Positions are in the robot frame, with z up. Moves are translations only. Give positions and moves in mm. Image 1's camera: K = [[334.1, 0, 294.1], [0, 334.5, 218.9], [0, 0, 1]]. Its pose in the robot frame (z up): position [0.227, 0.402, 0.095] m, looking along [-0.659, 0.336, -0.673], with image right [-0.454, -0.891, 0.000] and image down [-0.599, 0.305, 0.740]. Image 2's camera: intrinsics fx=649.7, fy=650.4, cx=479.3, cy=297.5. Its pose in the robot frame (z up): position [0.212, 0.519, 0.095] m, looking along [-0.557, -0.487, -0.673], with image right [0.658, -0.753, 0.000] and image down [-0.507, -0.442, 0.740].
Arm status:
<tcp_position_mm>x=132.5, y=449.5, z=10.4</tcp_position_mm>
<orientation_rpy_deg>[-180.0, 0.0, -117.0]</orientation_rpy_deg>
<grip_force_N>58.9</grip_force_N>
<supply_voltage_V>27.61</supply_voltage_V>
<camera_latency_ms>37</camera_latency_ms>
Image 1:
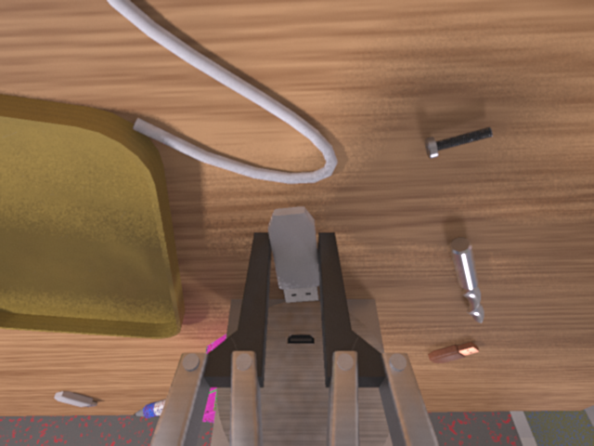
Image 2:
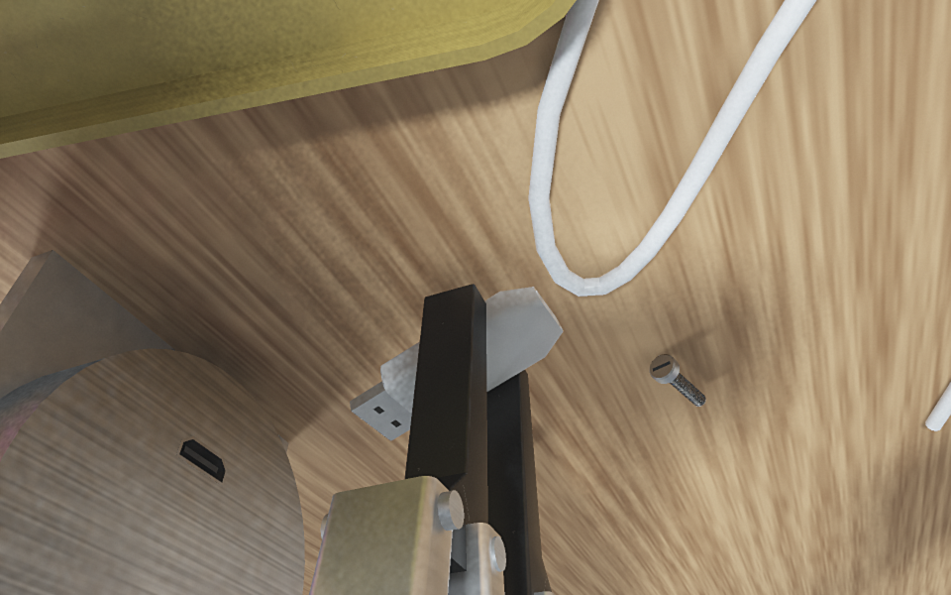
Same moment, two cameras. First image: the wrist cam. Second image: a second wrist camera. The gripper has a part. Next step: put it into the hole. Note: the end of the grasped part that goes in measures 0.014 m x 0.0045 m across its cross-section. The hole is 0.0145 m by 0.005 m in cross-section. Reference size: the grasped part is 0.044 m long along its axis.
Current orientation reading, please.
[-180.0, 0.0, -117.0]
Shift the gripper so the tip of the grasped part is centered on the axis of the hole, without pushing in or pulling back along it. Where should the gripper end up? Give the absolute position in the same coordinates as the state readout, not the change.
x=132.5, y=449.5, z=11.2
